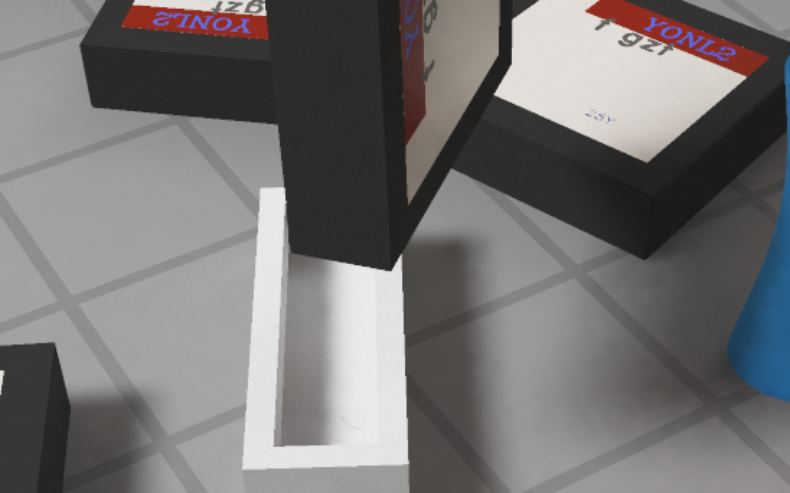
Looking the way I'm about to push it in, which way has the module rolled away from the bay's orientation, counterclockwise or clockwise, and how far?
Clockwise, 21°.
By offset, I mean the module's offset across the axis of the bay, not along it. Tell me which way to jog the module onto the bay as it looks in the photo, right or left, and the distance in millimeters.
Left, 11 millimeters
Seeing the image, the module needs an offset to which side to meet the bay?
The left
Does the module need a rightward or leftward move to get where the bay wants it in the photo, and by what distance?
Leftward, 11 mm
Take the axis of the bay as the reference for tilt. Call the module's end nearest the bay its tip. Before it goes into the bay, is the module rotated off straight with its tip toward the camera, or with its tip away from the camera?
It's rotated with its tip toward the camera.
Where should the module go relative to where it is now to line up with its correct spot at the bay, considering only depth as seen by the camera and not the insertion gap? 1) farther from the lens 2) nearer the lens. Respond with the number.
2
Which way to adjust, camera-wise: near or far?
Near.
